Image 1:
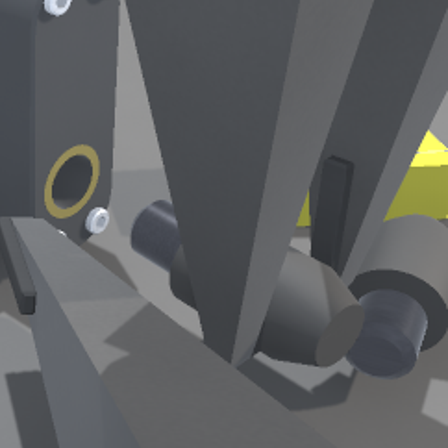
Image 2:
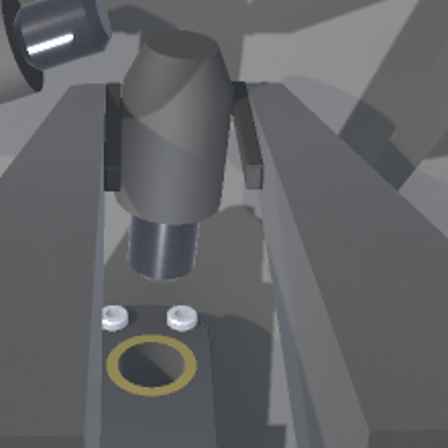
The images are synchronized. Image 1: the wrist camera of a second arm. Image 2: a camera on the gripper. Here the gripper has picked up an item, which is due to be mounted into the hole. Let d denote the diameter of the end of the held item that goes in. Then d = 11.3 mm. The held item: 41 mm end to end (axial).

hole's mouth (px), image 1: (72,181)
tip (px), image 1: (146,223)
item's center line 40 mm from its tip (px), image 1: (335,333)
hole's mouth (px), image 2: (151,364)
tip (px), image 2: (160,268)
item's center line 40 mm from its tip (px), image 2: (182,48)
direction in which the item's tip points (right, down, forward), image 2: [-0.08, 0.92, 0.39]
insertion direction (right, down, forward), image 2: [0.01, 0.91, 0.41]
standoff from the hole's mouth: 20.0 mm
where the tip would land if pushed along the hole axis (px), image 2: (160,362)
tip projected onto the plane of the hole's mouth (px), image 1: (66,185)
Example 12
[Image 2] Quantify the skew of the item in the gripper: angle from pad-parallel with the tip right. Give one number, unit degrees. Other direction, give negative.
-5
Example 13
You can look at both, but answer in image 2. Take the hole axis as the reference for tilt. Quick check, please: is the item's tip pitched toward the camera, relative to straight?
Yes
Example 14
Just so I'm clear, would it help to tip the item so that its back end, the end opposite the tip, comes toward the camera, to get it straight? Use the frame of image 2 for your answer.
Yes
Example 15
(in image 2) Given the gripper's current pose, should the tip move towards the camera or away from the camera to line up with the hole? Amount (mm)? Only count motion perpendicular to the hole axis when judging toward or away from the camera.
towards, 0.3 mm
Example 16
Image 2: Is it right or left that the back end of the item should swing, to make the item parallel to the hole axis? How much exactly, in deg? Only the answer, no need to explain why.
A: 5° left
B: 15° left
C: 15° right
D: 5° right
A
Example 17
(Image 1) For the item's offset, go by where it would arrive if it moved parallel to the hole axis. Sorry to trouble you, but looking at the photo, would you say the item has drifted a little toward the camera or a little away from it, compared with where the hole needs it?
toward
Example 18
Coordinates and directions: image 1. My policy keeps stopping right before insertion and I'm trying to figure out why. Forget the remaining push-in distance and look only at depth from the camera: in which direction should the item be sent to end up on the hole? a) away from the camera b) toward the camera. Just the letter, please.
a
